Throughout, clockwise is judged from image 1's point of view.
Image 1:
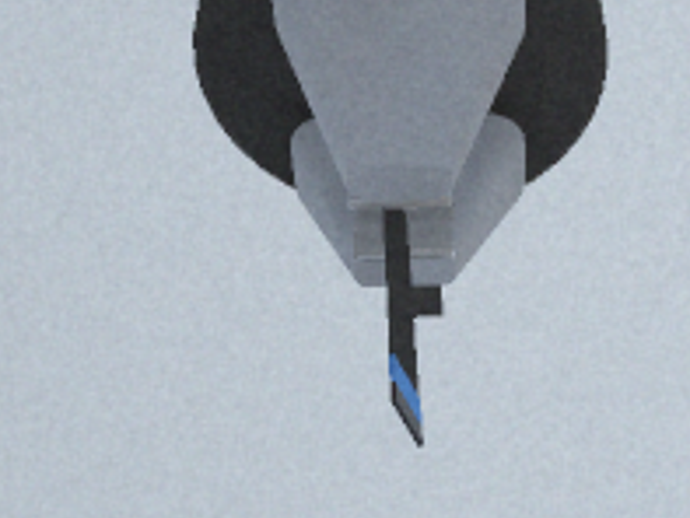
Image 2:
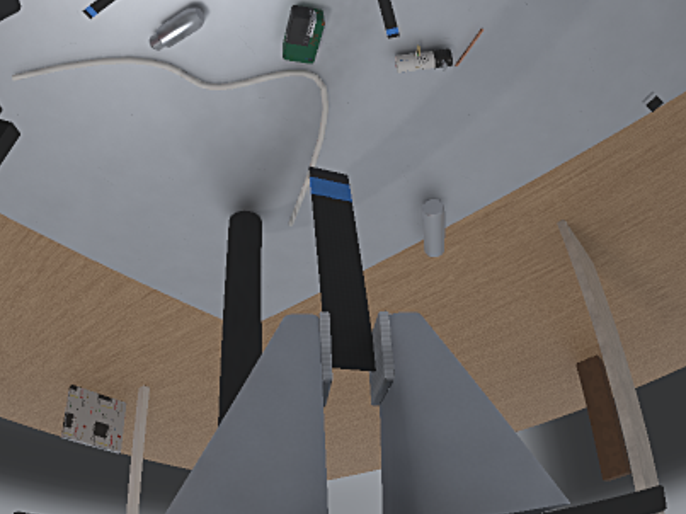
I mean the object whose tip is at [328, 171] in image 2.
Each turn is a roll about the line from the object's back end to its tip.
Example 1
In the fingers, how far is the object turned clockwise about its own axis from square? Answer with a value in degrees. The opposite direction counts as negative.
-19
